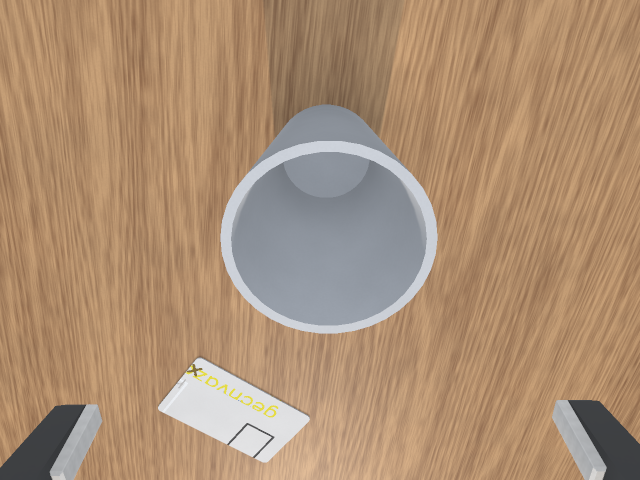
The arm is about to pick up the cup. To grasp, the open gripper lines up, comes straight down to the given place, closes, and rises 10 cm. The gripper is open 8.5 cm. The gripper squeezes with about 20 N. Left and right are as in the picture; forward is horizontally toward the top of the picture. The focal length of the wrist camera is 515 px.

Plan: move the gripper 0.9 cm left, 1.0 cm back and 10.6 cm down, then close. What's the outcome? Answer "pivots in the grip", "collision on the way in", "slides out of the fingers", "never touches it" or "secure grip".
collision on the way in

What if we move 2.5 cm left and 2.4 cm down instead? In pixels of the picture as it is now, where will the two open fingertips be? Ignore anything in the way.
[33, 333] and [403, 329]

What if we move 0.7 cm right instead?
[136, 411] and [589, 407]

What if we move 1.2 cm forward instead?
[88, 362] and [566, 357]

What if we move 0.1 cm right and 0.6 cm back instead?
[114, 434] and [553, 431]

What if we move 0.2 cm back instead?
[103, 419] and [550, 415]
